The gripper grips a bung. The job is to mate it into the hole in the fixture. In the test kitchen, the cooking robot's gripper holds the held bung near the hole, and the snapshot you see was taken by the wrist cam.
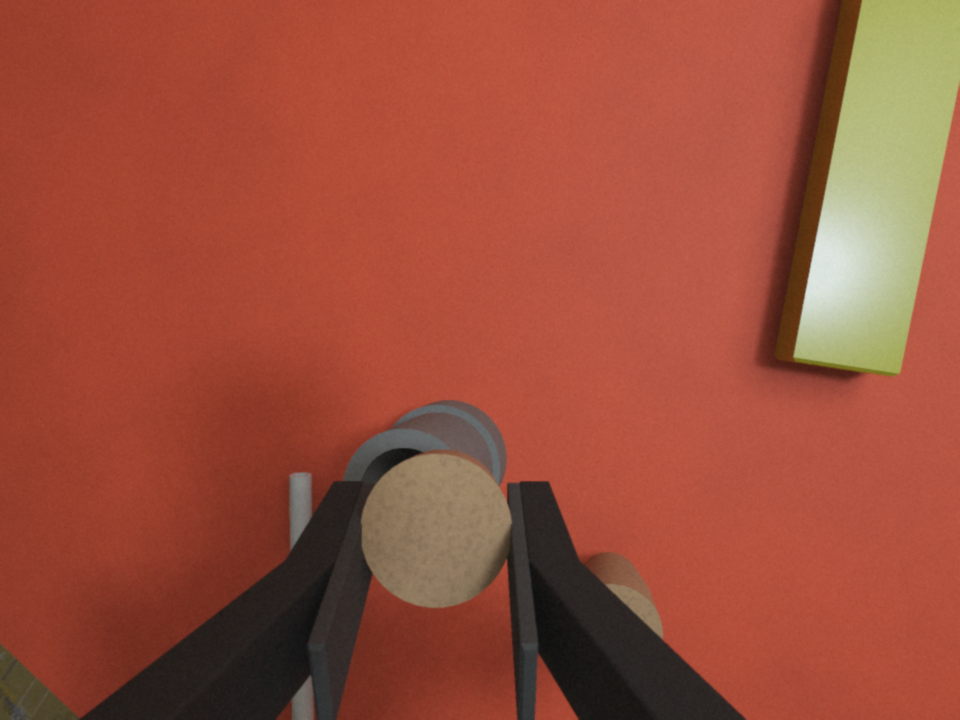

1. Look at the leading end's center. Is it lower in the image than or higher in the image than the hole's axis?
Higher
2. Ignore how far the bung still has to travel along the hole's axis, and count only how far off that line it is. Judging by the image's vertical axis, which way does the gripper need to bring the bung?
Down
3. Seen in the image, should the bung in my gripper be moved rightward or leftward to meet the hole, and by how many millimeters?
Leftward, 12.7 mm
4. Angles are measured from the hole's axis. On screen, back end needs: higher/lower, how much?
Lower, 5.4°
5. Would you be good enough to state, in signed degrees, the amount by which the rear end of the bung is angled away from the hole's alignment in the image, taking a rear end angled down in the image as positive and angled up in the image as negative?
-5.4°
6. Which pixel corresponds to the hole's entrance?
(405, 495)
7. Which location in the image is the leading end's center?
(447, 496)
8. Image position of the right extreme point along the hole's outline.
(452, 497)
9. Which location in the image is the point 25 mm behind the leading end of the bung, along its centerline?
(438, 523)
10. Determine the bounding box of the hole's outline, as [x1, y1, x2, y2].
[360, 448, 452, 542]
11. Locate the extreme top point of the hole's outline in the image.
(405, 447)
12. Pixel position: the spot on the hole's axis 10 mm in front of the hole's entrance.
(390, 508)
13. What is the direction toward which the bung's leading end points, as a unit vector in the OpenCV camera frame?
[0.00, 0.06, 1.00]
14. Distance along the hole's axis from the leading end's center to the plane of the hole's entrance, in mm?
13.4 mm
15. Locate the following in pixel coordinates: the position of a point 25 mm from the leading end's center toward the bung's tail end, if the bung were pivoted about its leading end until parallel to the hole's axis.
(410, 538)
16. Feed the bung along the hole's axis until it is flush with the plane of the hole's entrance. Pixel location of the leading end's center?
(461, 480)
